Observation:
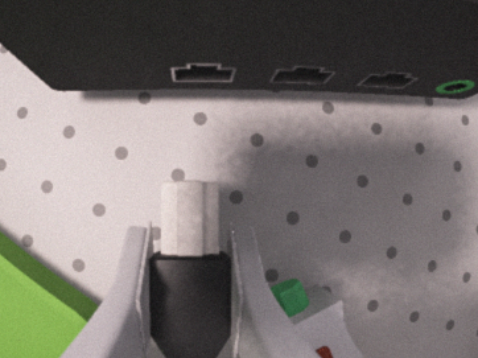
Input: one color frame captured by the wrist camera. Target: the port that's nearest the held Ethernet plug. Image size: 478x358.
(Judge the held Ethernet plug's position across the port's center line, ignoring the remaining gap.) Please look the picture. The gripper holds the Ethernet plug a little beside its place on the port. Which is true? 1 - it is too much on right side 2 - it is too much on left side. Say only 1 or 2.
2

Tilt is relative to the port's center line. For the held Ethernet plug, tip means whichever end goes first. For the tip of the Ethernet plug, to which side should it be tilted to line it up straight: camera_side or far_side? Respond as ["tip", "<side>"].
["tip", "camera_side"]

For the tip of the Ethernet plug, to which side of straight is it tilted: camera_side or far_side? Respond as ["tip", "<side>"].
["tip", "far_side"]

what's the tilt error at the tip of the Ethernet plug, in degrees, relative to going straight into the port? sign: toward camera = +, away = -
-1.9°

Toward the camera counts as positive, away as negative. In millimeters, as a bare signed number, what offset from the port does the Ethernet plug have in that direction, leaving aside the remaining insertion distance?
-3.8

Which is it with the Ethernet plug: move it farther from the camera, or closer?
Move it closer to the camera, 3.8 mm.

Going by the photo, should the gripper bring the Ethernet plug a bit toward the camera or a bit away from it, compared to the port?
A bit toward the camera, 3.8 mm.
